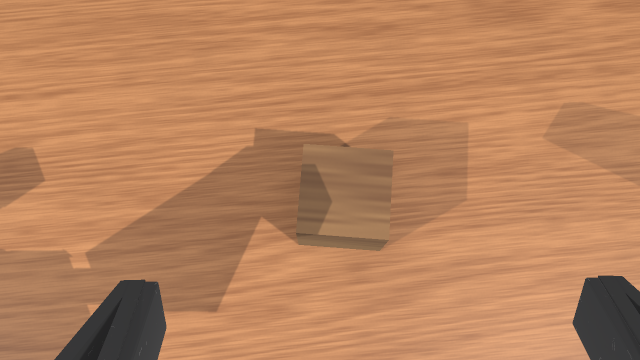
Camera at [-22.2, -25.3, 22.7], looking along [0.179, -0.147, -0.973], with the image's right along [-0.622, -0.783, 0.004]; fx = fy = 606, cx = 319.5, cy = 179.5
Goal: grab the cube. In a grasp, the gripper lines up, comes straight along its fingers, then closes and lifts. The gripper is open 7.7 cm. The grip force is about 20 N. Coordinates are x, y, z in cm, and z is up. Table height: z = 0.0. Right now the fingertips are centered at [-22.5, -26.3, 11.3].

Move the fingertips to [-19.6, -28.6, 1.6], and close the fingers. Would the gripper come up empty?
No.
